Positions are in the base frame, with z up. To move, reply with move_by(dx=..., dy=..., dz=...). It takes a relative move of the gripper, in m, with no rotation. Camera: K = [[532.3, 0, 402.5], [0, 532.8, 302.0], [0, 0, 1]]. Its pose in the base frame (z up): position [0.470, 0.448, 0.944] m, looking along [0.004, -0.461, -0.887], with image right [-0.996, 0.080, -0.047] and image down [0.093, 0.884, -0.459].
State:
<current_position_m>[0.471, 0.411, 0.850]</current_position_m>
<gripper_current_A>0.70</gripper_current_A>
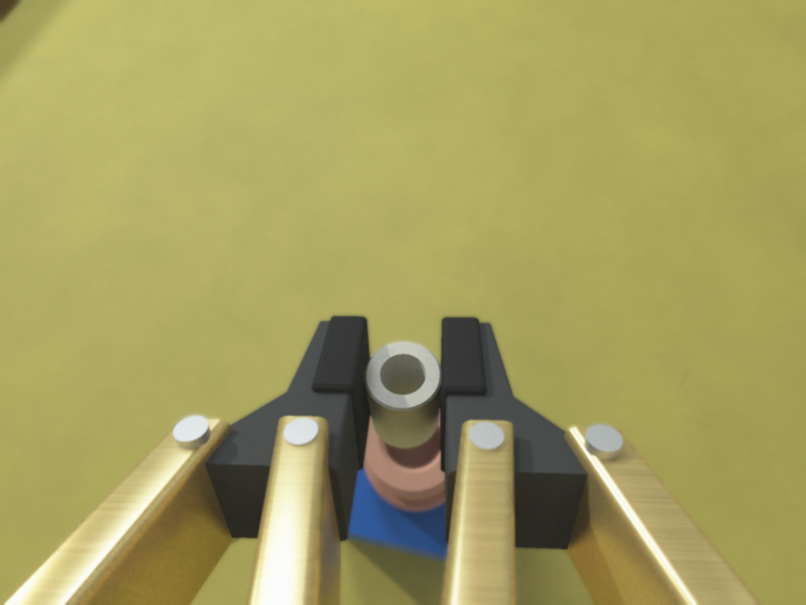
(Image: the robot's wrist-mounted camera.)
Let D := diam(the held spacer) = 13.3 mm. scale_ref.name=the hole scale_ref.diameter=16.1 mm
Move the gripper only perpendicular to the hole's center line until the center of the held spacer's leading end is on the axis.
move_by(dx=-0.001, dy=-0.006, dz=0.000)
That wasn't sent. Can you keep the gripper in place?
move_by(dx=0.000, dy=0.000, dz=0.000)
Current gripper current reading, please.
0.70 A
